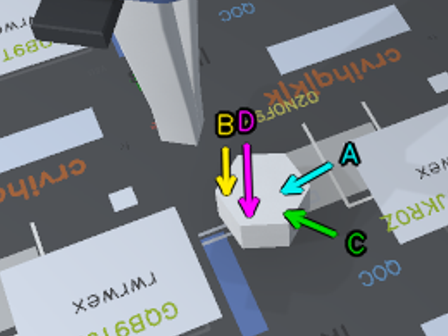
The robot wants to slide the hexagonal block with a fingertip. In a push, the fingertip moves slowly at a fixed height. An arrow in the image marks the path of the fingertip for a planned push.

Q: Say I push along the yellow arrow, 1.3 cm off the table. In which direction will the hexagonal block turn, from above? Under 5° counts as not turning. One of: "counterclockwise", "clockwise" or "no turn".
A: counterclockwise
